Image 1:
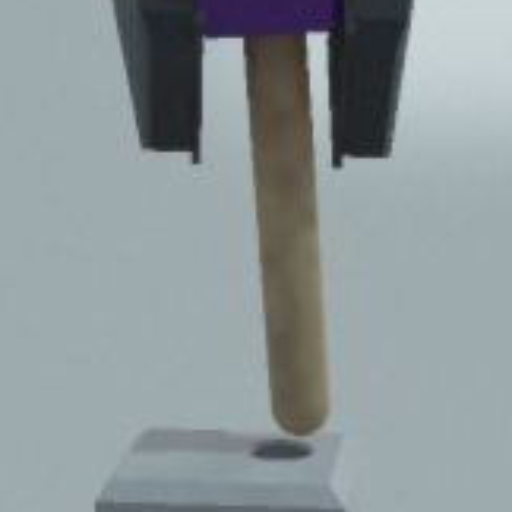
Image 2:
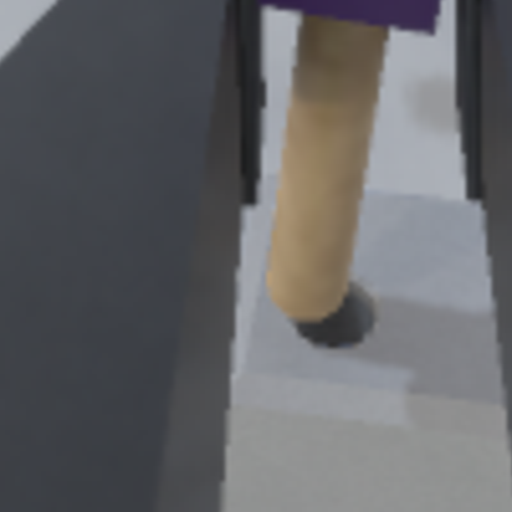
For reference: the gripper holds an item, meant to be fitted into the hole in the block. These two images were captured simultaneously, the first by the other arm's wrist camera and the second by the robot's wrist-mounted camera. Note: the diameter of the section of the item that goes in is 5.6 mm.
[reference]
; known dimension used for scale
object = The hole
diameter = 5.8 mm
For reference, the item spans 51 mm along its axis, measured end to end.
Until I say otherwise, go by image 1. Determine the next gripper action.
Tilt the item's tail end 4 degrees to the right, pivoting on its tip. Shift the item 2.1 mm to the left and 0.5 mm nearer to the camera. Then slide it straight in.
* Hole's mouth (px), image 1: (280, 449)
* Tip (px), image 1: (302, 434)
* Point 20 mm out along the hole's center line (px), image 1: (278, 237)
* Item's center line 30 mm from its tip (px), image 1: (279, 109)
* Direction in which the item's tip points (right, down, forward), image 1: [0.06, 0.94, 0.34]
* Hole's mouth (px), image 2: (334, 308)
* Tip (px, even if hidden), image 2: (304, 302)
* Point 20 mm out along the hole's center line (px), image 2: (342, 131)
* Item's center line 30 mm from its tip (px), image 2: (344, 26)
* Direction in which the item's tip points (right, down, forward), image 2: [-0.12, 0.68, 0.73]
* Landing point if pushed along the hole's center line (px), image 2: (304, 313)
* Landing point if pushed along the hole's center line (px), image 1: (302, 448)
